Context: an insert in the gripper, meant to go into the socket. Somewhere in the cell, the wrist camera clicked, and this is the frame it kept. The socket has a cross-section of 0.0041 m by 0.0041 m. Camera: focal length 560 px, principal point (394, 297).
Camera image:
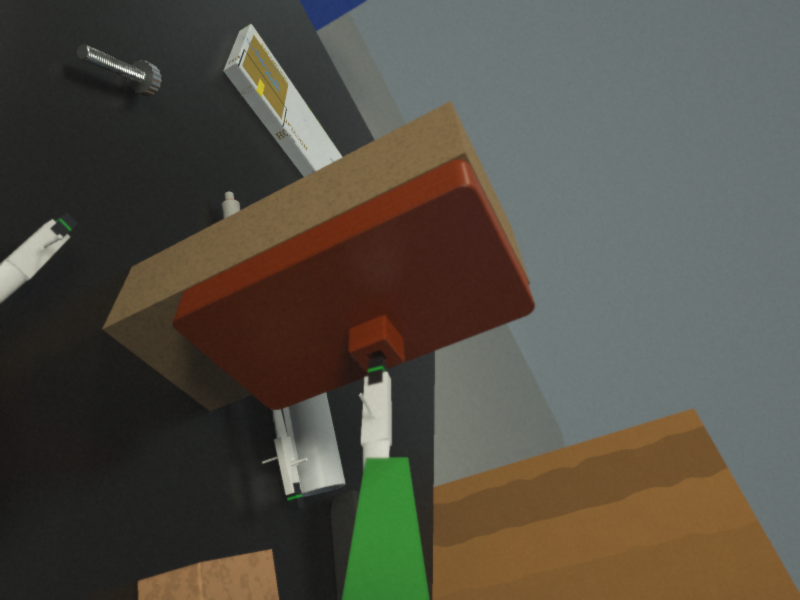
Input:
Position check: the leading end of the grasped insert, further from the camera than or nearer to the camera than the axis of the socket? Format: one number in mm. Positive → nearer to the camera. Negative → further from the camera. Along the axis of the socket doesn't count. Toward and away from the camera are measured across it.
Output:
1.4

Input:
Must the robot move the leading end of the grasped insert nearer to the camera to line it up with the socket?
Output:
No

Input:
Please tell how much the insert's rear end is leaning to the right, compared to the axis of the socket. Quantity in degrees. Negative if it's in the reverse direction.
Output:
-2

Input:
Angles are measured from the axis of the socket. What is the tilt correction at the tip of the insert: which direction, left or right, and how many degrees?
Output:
Left, 2°

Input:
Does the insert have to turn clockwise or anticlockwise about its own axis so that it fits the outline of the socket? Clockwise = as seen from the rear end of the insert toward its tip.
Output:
Anticlockwise

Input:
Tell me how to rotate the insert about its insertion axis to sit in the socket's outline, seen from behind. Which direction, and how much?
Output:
Counterclockwise, 9 degrees

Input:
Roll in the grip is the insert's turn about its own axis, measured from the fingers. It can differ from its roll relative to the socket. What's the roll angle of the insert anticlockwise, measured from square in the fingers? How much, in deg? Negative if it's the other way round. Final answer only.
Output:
19

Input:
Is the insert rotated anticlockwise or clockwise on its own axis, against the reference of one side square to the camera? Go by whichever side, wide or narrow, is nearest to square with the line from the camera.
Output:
Anticlockwise

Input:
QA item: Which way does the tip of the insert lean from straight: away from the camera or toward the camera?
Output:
The tip leans 4° away from the camera.

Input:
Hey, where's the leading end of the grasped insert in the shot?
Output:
(378, 362)

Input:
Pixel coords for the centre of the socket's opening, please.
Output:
(376, 357)

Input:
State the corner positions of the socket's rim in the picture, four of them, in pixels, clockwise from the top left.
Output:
(365, 355), (380, 349), (388, 359), (373, 365)

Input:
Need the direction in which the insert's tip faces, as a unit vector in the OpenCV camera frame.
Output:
[-0.01, -0.63, 0.78]

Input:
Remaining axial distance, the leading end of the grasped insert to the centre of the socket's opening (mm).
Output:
2.8 mm

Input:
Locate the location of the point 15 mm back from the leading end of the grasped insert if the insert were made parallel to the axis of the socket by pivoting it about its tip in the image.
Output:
(379, 414)

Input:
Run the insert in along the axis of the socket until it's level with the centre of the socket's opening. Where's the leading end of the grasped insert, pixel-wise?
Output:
(378, 353)
